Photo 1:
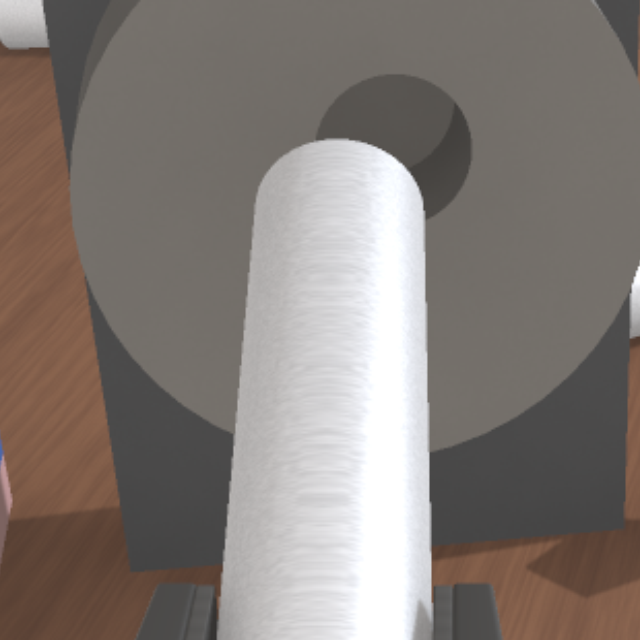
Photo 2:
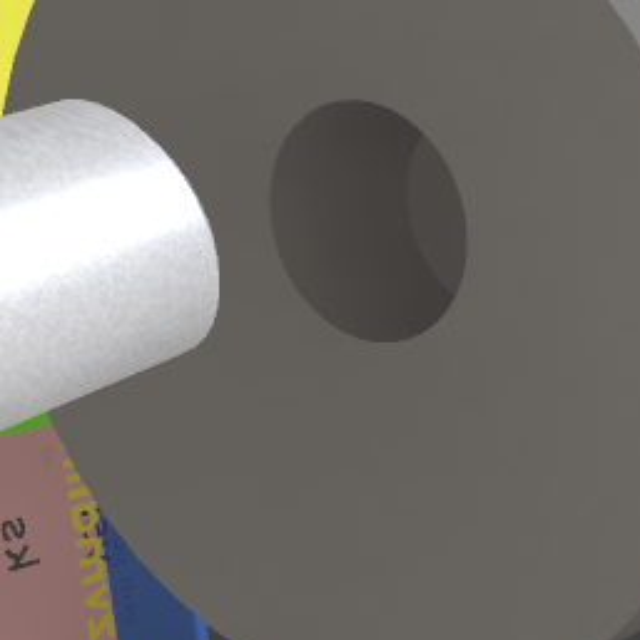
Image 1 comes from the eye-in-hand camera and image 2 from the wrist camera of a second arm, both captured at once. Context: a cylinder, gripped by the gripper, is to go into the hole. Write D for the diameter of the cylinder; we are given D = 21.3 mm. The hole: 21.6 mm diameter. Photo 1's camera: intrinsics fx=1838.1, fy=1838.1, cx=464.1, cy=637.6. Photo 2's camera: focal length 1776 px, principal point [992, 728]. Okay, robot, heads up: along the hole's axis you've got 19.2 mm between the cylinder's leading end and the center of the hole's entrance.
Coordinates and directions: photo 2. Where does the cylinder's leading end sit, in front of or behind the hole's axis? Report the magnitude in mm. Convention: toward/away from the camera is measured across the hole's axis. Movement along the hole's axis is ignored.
Behind, 8.4 mm
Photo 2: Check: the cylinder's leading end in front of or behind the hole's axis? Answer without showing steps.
Behind
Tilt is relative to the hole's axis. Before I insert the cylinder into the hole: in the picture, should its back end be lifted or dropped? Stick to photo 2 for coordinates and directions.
Lifted
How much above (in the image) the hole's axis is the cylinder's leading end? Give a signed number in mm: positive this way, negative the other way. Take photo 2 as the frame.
+1.8
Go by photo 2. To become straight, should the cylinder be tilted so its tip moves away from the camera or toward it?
It should be tilted so its tip moves away from the camera.
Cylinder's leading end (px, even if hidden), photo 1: [340, 206]
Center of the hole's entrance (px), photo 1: [393, 152]
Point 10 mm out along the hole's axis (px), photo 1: [400, 179]
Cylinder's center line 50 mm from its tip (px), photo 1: [331, 469]
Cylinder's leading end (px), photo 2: [131, 227]
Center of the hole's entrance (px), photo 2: [366, 224]
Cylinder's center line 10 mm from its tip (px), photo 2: [31, 262]
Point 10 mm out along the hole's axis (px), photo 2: [292, 232]
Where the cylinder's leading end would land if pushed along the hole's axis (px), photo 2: [288, 211]
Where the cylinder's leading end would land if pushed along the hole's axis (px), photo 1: [330, 153]
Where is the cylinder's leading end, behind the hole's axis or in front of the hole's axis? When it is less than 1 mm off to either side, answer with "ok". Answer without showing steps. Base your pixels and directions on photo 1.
In front
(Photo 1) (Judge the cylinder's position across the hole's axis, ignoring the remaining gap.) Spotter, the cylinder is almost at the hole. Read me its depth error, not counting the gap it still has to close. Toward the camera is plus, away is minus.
+1.9 mm
